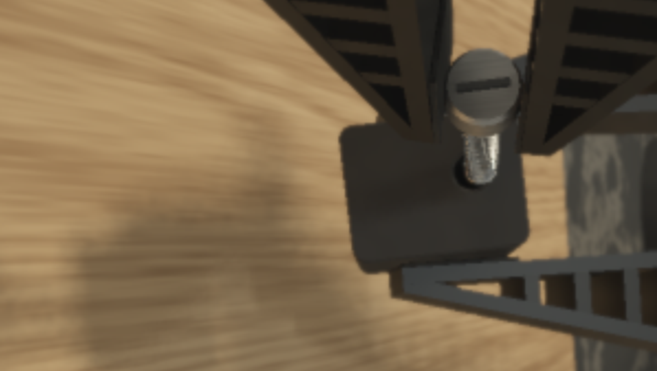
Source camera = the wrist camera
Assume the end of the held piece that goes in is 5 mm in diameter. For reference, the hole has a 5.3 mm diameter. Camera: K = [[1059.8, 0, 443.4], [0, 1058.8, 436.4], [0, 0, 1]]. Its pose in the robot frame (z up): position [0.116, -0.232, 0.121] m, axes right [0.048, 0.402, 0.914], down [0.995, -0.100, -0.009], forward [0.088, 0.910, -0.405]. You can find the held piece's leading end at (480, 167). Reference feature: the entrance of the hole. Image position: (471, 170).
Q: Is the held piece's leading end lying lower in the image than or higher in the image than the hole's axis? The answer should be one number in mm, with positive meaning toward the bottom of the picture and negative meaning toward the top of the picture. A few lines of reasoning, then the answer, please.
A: Tip at (480, 167), hole at (471, 170)
Gap along the axis ≈ 1.2 mm
Pushed straight in, it lands at (479, 169)
Its miss has a component of 1.7 px toward the top of the picture
Scale that way ≈ 6.87 px/mm
Offset = 1.7 / 6.87 = 0.2 mm
Answer: -0.2

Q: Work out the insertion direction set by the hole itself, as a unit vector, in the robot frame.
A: [0.00, 0.90, -0.45]

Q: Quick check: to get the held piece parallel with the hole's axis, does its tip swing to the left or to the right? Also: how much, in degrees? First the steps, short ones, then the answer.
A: Tip at (480, 167)
30 mm back along its center line: (483, 86)
If it were straight, that would be at (500, 125)
The difference has a component of 17.3 px to the left
At about 8.39 px/mm, that's 17.3 / 8.39 = 2.1 mm
Its tail end leans asin(2.1 / 30) = 4° that way, so its tip points to the right
Answer: 4 degrees left

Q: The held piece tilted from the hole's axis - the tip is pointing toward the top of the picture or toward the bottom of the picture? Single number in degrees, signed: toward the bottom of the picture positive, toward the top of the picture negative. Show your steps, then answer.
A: Tip at (480, 167)
30 mm back along its center line: (483, 86)
If it were straight, that would be at (500, 125)
The difference has a component of 39.7 px toward the top of the picture
At about 8.61 px/mm, that's 39.7 / 8.61 = 4.6 mm
Its tail end leans asin(4.6 / 30) = 9° that way, so its tip points toward the bottom of the picture
Answer: 9
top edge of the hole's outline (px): (471, 152)
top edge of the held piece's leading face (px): (480, 151)
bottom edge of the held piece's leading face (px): (480, 184)
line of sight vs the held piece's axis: 18 degrees
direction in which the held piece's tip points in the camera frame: [0.02, 0.07, 1.00]
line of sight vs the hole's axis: 10 degrees
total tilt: 10 degrees
